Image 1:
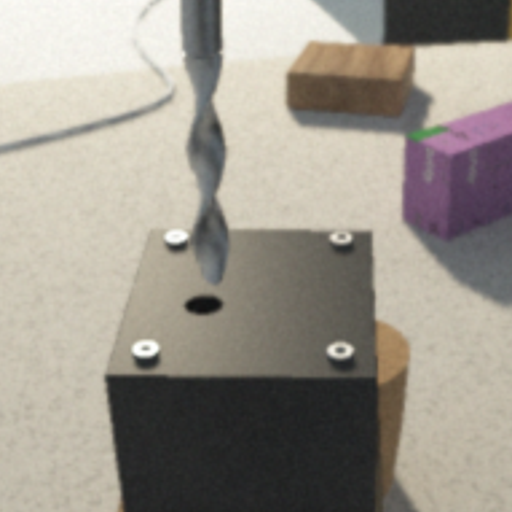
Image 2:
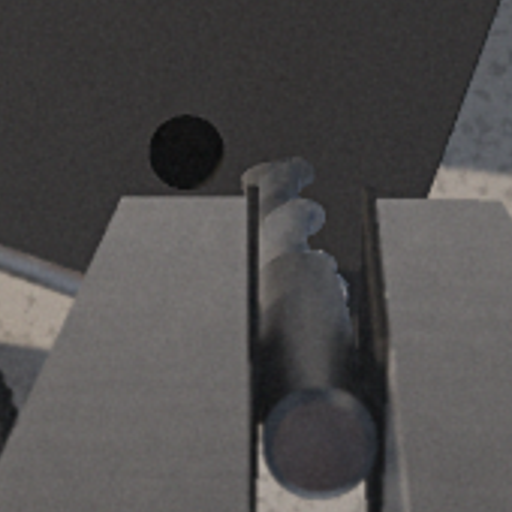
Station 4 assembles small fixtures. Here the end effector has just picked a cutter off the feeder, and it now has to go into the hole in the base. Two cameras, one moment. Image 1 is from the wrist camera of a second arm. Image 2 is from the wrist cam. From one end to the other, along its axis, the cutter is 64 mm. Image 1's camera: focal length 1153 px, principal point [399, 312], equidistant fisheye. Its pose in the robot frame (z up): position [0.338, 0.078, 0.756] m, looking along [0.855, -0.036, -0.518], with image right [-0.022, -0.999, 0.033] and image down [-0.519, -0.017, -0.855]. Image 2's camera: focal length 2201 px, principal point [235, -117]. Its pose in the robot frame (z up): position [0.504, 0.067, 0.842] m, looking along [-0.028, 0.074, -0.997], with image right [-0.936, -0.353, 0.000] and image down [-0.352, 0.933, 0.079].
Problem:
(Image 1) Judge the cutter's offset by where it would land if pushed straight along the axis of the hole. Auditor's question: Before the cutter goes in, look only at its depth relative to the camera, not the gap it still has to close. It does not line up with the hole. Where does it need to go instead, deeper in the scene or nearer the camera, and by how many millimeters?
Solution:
Deeper in the scene, 7.3 mm

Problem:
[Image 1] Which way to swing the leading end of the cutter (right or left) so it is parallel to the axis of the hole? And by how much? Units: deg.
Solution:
0°
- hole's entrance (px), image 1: [203, 304]
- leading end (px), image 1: [211, 275]
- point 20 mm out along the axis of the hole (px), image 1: [197, 190]
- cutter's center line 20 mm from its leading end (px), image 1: [205, 153]
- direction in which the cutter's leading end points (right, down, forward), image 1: [-0.04, 0.85, 0.53]
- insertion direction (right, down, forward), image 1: [-0.03, 0.85, 0.52]
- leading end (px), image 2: [278, 177]
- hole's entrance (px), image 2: [186, 152]
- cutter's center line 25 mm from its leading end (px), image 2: [290, 255]
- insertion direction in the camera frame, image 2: [0.00, -0.08, 1.00]
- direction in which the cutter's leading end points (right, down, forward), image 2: [-0.01, -0.08, 1.00]
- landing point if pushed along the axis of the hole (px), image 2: [276, 153]
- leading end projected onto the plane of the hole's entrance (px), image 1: [214, 328]
